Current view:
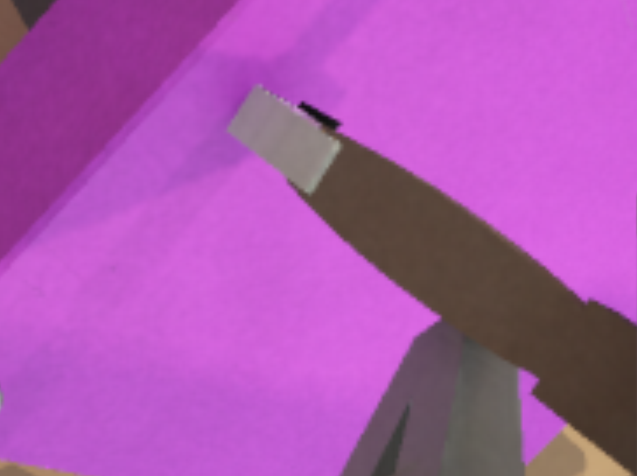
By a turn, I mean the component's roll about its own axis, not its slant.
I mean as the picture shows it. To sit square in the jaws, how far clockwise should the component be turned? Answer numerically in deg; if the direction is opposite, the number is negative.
-0.5
